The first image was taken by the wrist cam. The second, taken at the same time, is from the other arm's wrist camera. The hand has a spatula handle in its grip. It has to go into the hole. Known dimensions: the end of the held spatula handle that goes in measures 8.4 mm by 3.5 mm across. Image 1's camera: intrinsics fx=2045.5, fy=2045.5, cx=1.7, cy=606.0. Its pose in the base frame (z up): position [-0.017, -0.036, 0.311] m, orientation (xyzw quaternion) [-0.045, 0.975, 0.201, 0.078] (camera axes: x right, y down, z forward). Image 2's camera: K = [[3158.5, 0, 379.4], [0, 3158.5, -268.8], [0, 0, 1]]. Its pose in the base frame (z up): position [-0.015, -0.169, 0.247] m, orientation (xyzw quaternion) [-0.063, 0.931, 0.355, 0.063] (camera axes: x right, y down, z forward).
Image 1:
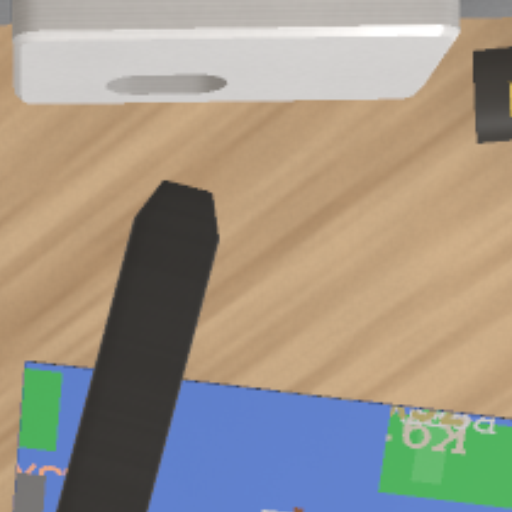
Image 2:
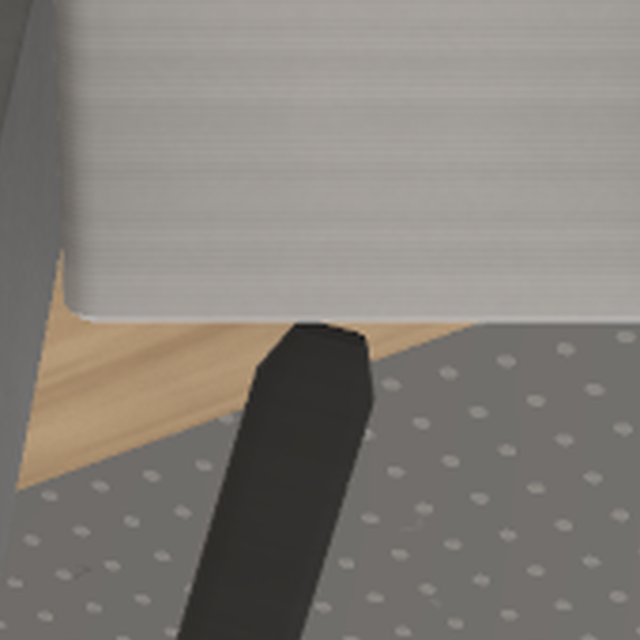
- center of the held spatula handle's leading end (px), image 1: (187, 188)
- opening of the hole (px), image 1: (166, 84)
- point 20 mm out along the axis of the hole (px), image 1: (169, 296)
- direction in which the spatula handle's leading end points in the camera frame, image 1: [0.26, -0.97, 0.03]
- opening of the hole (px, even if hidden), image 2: (299, 219)
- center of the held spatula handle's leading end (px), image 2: (331, 332)
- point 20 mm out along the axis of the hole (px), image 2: (302, 487)
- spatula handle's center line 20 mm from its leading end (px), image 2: (255, 583)
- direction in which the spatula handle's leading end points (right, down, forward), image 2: [0.27, -0.92, -0.28]
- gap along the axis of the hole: 9.4 mm
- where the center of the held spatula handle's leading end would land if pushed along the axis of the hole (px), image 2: (330, 205)
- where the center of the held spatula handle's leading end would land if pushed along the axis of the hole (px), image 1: (186, 90)
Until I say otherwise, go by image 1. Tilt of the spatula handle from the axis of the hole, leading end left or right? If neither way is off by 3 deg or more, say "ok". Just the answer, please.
right
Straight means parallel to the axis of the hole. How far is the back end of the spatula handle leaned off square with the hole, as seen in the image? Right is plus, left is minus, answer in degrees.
-15.4°
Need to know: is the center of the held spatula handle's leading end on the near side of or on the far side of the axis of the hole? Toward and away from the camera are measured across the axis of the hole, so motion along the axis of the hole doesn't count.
far side
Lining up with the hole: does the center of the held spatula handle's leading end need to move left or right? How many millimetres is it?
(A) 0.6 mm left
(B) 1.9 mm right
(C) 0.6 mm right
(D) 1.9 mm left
D
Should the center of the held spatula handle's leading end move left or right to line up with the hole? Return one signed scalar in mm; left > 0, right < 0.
1.9
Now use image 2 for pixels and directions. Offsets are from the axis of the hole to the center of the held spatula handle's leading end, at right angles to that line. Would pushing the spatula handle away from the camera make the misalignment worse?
Yes
